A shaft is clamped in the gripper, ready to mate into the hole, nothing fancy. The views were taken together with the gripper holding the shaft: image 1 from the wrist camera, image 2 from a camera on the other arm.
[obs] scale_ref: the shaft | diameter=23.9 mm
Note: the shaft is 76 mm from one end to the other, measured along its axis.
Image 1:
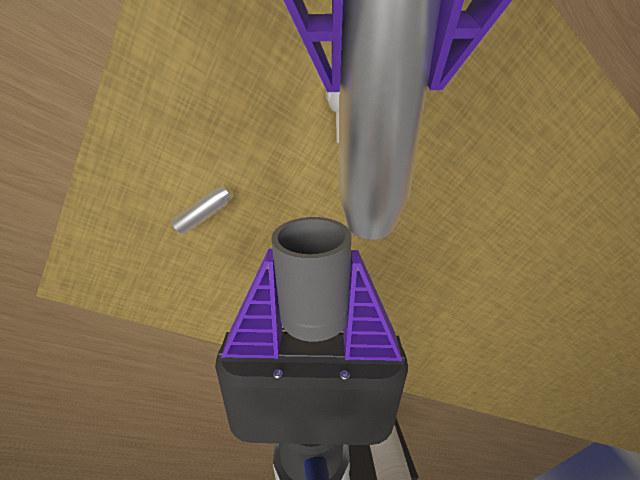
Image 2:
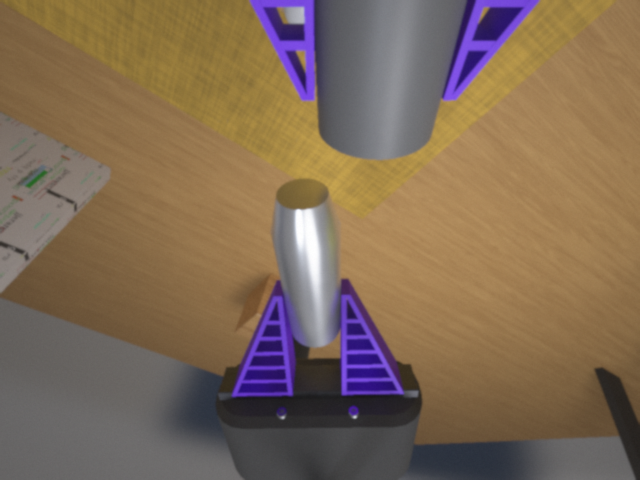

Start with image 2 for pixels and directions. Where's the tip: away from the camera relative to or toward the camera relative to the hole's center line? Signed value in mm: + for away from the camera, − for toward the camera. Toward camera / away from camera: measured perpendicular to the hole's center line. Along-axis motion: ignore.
-16.4
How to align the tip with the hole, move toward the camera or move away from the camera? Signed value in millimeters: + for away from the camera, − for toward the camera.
16.4
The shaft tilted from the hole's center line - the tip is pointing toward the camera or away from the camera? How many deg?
away, 5 deg
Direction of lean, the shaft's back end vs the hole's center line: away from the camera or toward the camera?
toward
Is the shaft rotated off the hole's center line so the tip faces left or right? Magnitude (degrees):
left, 1 deg
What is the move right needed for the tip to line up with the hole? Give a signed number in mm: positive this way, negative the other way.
21.8
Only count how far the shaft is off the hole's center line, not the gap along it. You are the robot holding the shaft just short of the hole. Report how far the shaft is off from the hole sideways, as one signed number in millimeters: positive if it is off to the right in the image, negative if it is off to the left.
-21.8 mm
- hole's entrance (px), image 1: (311,235)
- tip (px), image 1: (370,226)
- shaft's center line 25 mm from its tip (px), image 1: (376,161)
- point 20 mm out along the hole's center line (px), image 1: (309,191)
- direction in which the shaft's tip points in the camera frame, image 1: [0.03, 0.80, 0.60]
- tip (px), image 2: (302,193)
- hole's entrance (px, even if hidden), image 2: (374,126)
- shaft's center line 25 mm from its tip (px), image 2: (308,249)
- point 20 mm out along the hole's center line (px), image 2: (368,177)
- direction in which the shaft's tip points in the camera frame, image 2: [-0.04, -0.71, -0.70]
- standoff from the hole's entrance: 12.7 mm
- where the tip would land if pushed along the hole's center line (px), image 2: (298,158)
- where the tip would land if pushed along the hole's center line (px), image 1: (368,254)
